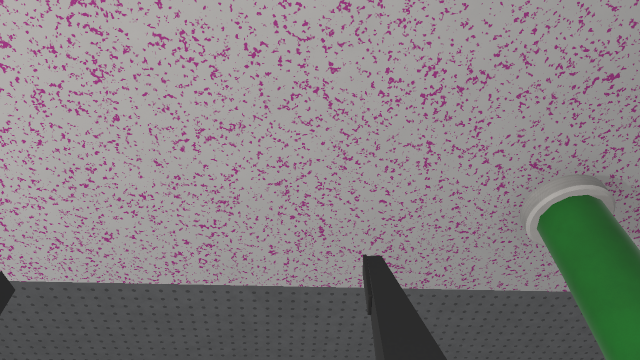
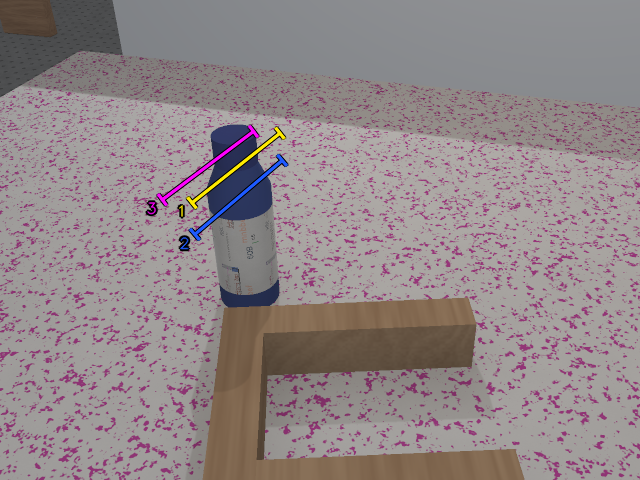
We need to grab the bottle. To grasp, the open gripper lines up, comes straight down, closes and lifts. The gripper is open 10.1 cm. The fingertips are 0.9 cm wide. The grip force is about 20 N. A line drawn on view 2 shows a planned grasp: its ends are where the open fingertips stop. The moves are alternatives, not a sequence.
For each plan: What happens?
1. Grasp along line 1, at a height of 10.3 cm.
It's held firmly, and lifts cleanly.
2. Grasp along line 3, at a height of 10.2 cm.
It slips out as the fingers close.
